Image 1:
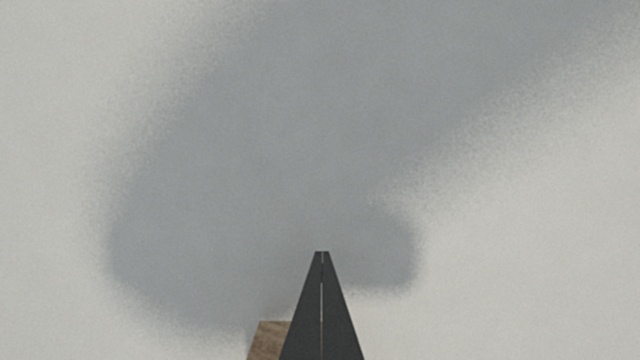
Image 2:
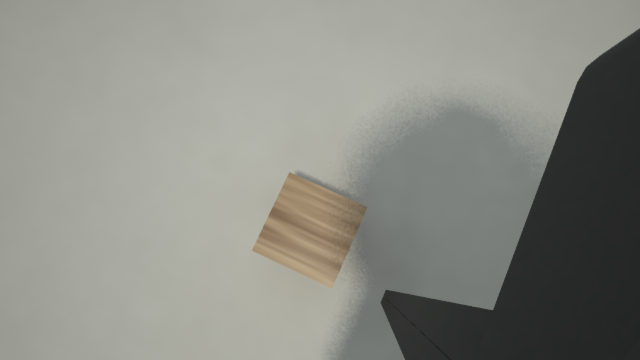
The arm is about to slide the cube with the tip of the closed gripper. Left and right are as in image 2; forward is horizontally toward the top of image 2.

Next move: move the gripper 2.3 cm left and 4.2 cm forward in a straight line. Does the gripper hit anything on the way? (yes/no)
yes
